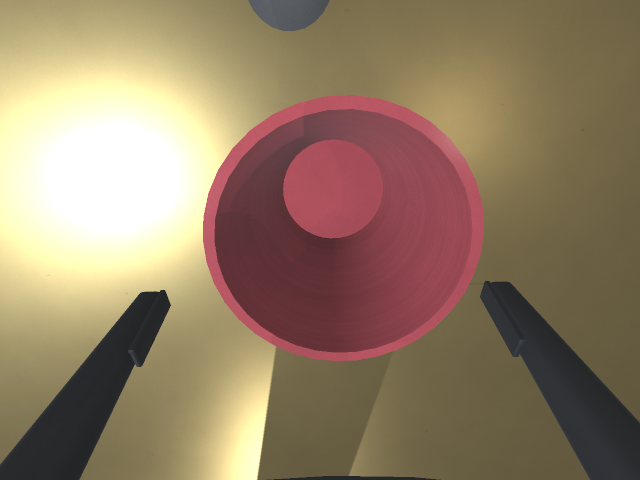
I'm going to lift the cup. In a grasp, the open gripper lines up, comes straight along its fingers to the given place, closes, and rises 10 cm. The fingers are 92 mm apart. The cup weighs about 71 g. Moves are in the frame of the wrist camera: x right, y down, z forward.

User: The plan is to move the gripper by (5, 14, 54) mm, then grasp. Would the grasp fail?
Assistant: Yes.

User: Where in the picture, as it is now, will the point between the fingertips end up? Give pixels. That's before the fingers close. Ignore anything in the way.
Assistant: (333, 306)

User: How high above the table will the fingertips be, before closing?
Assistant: 49 mm

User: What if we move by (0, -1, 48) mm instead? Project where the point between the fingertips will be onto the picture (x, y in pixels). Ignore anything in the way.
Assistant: (323, 273)

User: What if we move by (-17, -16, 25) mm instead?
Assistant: (277, 239)

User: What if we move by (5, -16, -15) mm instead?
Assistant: (346, 239)

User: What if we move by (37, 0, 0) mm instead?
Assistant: (451, 292)
